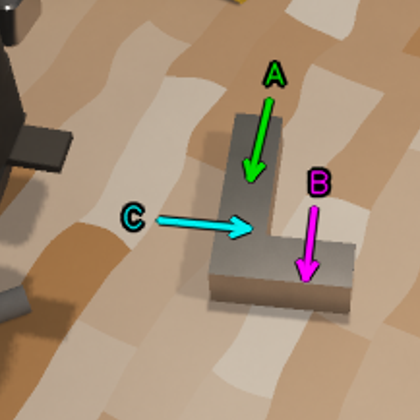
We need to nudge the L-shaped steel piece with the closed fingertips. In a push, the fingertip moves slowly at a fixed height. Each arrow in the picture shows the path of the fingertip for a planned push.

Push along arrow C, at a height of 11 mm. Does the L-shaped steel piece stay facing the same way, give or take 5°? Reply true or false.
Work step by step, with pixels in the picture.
The push goes from (160, 220) to (248, 228).
In the picture, it goes mostly right.
The center of mass is at (265, 227).
The push's line passes through the center of mass.
Pushing right, through the center of mass, slides it with almost no turn.
Answer: true
